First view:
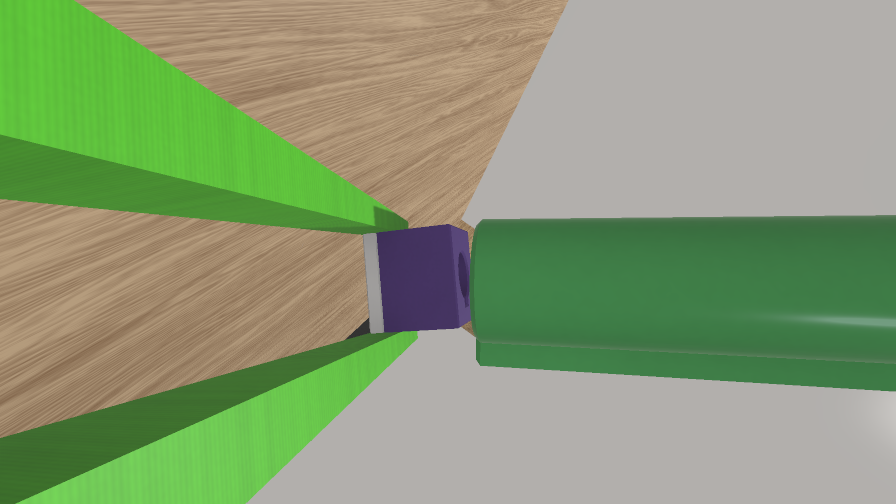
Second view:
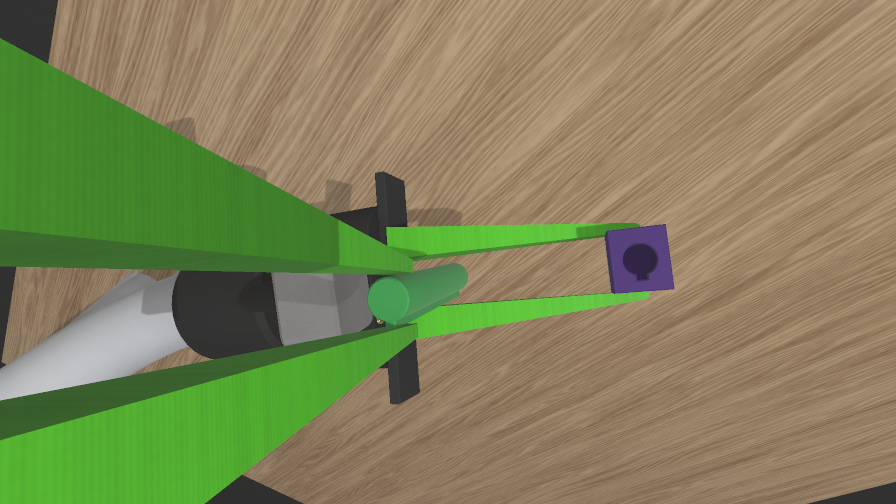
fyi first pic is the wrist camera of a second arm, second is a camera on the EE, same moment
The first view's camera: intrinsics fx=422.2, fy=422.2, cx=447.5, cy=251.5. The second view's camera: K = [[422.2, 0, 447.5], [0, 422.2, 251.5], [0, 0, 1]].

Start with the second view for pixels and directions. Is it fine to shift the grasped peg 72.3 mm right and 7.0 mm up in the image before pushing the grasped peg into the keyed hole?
Not yet. Swing the grasped peg's tail end 3 degrees left and 6 degrees up in the image, pivoting on its leading end. Then make that move, and slide it straight in.
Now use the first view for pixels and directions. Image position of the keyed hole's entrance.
(464, 274)
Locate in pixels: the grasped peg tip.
(478, 280)
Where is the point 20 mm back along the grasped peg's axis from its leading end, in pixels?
(709, 285)
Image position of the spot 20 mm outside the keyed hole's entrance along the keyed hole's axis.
(539, 268)
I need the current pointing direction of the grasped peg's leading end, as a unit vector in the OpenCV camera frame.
[-0.98, -0.01, 0.21]
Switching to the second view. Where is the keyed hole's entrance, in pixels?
(639, 259)
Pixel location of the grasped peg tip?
(454, 276)
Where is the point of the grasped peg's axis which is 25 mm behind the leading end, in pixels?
(437, 282)
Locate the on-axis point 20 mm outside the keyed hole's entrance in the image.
(646, 256)
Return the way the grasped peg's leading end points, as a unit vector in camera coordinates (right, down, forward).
[0.26, -0.03, 0.96]
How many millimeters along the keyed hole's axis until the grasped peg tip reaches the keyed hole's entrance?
16.8 mm
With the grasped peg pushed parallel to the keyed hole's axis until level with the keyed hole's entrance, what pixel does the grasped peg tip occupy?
(465, 277)
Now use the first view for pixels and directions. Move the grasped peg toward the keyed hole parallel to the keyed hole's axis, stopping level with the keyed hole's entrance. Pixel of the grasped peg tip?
(321, 293)
